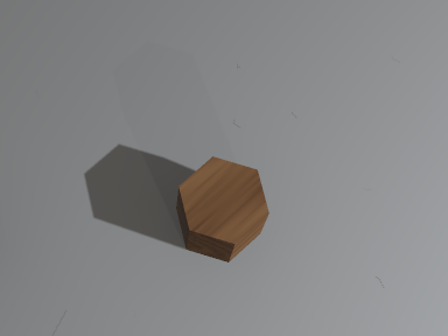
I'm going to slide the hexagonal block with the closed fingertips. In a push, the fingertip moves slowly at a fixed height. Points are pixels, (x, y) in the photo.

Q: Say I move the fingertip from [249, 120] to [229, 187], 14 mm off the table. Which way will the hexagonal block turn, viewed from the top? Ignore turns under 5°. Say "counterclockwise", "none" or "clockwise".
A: none
